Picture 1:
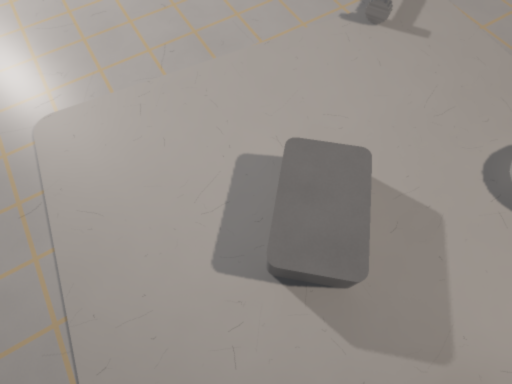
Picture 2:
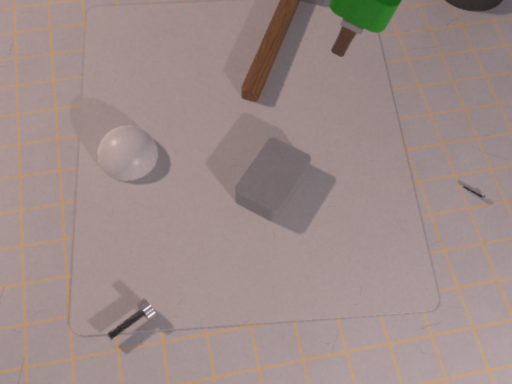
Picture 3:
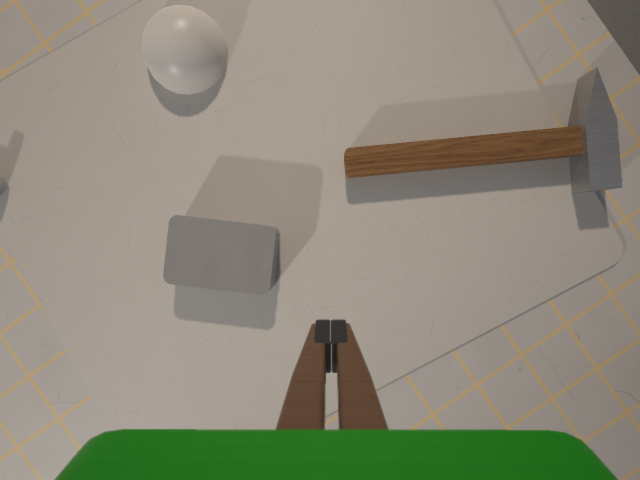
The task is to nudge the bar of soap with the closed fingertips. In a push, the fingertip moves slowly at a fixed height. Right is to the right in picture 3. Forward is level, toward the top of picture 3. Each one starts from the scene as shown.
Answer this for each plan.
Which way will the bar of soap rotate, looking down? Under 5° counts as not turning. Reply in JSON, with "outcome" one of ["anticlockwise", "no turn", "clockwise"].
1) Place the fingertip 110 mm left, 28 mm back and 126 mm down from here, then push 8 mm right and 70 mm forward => {"outcome": "clockwise"}
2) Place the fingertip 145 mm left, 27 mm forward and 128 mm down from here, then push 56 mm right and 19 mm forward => {"outcome": "clockwise"}
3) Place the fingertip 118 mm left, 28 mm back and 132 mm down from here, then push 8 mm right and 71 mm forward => {"outcome": "clockwise"}
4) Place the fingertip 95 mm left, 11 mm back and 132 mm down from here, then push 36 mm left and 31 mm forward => {"outcome": "clockwise"}
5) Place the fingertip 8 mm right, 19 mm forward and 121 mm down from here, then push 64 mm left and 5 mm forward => {"outcome": "no turn"}
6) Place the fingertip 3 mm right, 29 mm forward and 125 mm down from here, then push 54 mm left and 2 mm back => {"outcome": "no turn"}
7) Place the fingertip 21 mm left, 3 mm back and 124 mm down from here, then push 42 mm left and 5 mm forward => {"outcome": "clockwise"}
